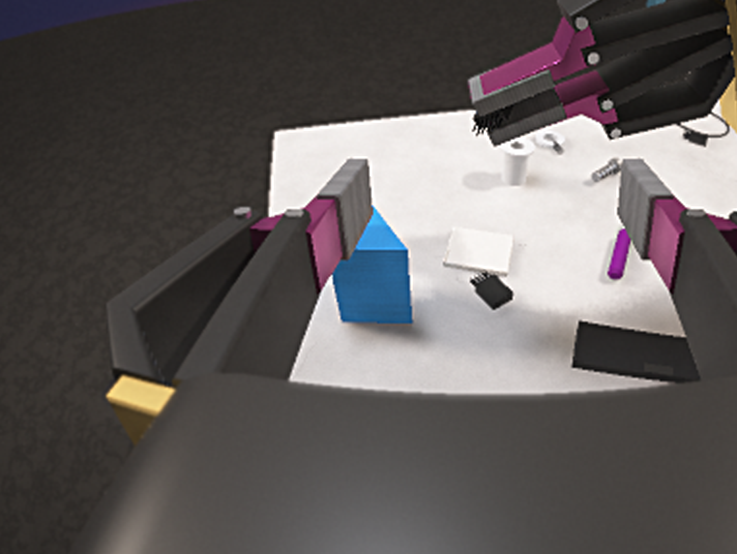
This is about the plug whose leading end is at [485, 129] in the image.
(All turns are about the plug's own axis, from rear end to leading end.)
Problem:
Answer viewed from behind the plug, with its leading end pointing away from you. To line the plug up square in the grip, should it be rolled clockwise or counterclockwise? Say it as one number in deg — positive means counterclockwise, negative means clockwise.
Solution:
11
